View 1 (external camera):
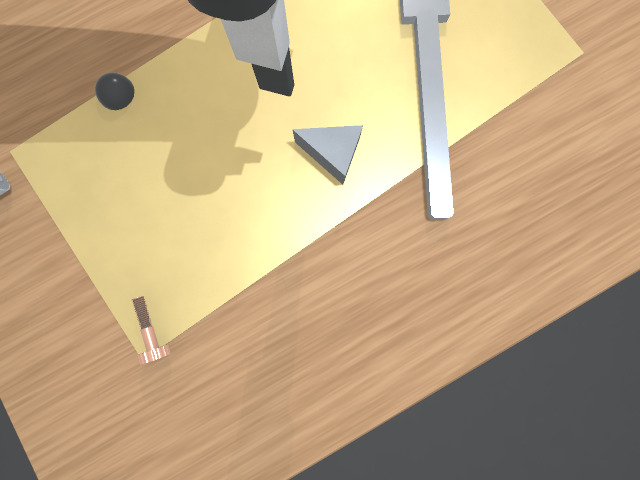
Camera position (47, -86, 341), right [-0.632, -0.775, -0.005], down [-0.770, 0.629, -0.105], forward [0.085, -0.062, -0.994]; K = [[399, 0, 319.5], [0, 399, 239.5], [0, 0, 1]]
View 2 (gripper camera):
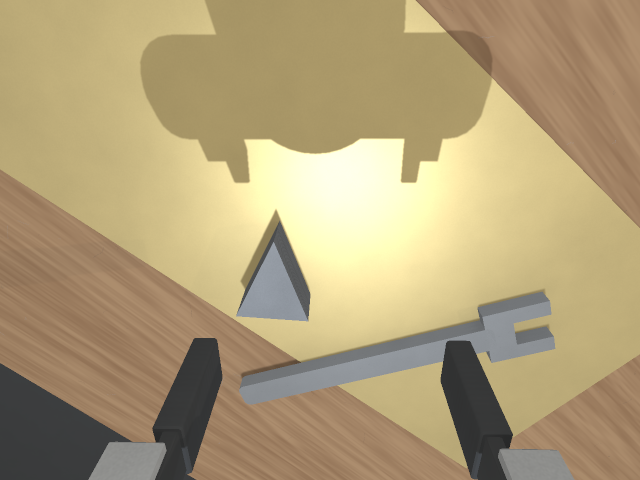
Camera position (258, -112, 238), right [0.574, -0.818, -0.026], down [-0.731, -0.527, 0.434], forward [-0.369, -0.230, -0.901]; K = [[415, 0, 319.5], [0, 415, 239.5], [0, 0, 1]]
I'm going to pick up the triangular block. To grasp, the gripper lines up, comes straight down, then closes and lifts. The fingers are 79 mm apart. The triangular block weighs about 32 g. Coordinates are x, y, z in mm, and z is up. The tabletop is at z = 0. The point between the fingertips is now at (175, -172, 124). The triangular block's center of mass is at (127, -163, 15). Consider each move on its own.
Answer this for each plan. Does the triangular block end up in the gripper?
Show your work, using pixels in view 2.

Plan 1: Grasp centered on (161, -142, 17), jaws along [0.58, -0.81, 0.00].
Open fingertips: (210, 223) and (345, 224)
Their height above the table: 17 mm
Way in: clear.
The fingers overlap it by 14 mm from their tips.
Width at the pads: 2 mm
Once gripped, the pads press on it about 25° from head-on.
Weight: about 32 g
Center of mass: (275, 281), 34 mm horizontally from the middle of where it's gripped
The pads can hold that.
Answer: Yes

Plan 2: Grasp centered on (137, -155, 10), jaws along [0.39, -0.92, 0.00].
Open fingertips: (212, 247) and (336, 271)
Their height above the table: 10 mm
Way in: clear.
The fingers overlap it by 21 mm from their tips.
Width at the pads: 25 mm
Once gripped, the pads press on it about 25° from head-on.
Weight: about 32 g
Center of mass: (275, 281), 12 mm horizontally from the middle of where it's gripped
The pads can hold that.
Answer: Yes

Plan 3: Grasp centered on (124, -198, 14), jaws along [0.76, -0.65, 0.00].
Open fingertips: (261, 322) and (378, 298)
Their height above the table: 14 mm
Way in: clear.
The fingers overlap it by 16 mm from their tips.
They only catch its edge, so the first finger pushes it aside.
Answer: No

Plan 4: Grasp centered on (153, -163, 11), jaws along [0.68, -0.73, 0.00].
Open fingertips: (237, 255) and (364, 241)
Their height above the table: 11 mm
Way in: clear.
The fingers overlap it by 20 mm from their tips.
Width at the pads: 18 mm
Once gripped, the pads press on it about 25° from head-on.
Weight: about 32 g
Center of mass: (275, 281), 19 mm horizontally from the middle of where it's gripped
The pads can hold that.
Answer: Yes

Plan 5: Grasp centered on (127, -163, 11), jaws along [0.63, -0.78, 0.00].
Open fingertips: (215, 280) and (338, 275)
Their height above the table: 11 mm
Way in: clear.
The fingers overlap it by 19 mm from their tips.
Width at the pads: 36 mm
Once gripped, the pads press on it about 25° from head-on.
Weight: about 32 g
Center of mass: (275, 281), 2 mm horizontally from the middle of where it's gripped
The pads can hold that.
Answer: Yes

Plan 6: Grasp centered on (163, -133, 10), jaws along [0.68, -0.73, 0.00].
Open fingertips: (203, 216) and (334, 201)
Their height above the table: 10 mm
Way in: clear.
Between the pads: nothing. They close 4 mm to the side of it.
Answer: No
